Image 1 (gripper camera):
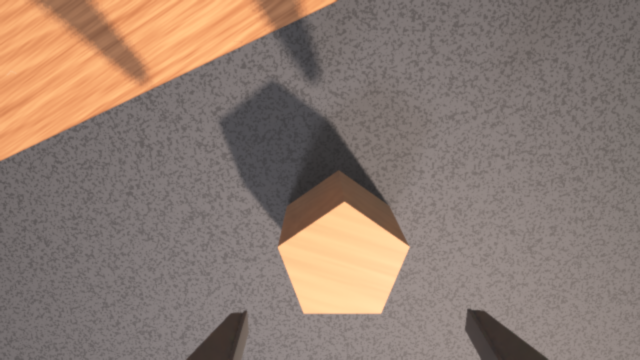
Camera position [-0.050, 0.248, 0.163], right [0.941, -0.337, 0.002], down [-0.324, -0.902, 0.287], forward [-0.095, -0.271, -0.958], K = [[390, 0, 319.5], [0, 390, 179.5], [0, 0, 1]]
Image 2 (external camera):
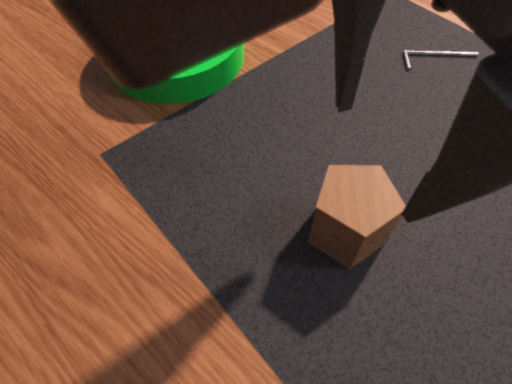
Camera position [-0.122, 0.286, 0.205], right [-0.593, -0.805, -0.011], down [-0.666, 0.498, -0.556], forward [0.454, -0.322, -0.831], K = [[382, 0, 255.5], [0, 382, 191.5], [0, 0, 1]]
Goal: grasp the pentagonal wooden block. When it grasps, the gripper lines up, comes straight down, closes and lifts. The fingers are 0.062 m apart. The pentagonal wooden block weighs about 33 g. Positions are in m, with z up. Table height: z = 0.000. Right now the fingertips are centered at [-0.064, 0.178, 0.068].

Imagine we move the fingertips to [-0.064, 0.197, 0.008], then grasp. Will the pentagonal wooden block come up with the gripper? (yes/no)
no

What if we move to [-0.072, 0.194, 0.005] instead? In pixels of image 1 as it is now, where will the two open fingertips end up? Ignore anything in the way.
[242, 204] and [386, 203]

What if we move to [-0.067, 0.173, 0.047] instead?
[256, 295] and [438, 294]

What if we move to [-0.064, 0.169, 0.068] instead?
[260, 347] and [473, 345]

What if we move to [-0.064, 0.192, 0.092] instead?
[203, 342] and [491, 339]

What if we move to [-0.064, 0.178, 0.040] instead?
[261, 271] and [437, 269]

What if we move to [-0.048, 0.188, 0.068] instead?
[287, 274] and [513, 272]
